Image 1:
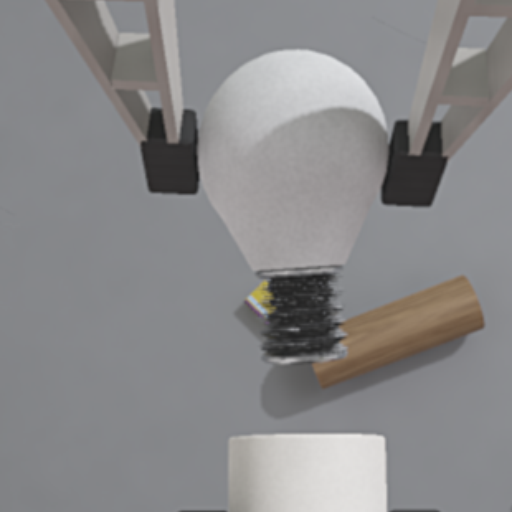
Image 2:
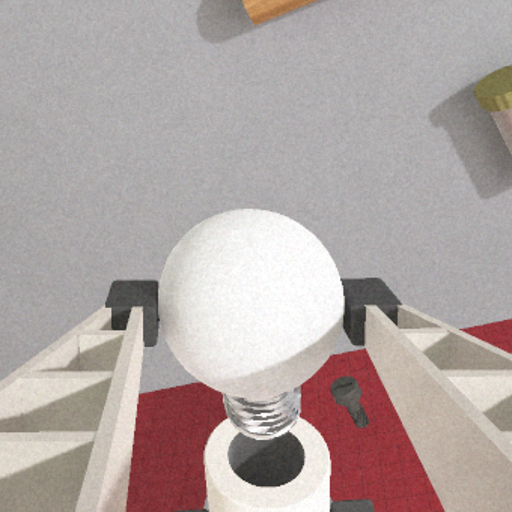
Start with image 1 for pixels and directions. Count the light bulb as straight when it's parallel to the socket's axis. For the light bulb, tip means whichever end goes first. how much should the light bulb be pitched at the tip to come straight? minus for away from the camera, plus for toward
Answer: +15°

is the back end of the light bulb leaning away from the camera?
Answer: no

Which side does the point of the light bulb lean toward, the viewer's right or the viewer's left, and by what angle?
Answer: The viewer's right, 2°

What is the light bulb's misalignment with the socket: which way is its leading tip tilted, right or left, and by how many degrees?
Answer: Right, 2 degrees

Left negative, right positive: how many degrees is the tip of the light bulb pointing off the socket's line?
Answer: 2°
